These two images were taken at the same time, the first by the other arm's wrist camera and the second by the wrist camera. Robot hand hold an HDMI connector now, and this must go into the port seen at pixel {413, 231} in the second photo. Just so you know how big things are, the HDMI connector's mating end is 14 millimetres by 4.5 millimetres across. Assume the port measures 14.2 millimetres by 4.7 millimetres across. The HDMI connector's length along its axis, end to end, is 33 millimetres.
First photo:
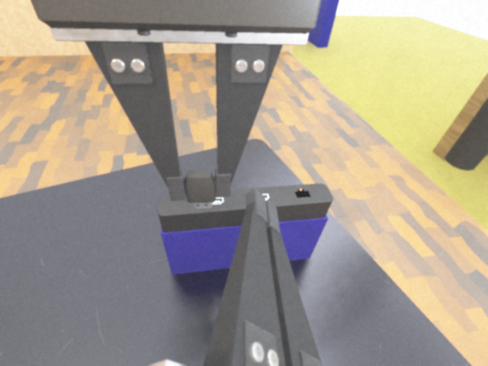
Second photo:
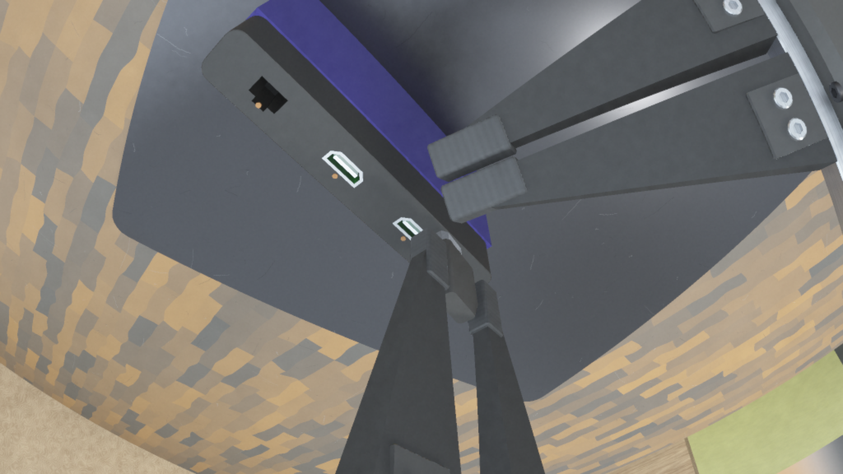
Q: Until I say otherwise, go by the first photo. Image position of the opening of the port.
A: [213, 201]
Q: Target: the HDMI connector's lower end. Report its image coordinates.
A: [202, 206]
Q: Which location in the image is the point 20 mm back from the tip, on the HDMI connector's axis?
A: [200, 187]
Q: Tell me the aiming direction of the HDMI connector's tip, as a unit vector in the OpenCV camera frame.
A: [-0.02, 0.72, 0.70]
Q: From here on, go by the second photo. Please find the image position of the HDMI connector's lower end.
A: [449, 242]
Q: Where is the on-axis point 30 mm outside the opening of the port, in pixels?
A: [412, 286]
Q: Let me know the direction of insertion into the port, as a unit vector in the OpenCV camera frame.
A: [0.00, -0.63, 0.78]
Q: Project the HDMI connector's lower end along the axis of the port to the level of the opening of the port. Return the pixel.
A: [448, 231]
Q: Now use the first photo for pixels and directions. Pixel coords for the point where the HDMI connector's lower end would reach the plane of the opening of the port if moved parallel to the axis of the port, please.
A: [203, 212]
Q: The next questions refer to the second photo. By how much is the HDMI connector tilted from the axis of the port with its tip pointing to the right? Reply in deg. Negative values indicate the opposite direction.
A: -1
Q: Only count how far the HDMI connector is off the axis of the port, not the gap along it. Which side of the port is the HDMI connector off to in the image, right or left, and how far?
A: Right, 14 mm
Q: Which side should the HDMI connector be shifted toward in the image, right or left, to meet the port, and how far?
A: Left, 14 mm
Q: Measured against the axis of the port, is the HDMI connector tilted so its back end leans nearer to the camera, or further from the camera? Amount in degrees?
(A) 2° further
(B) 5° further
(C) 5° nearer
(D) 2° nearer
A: A
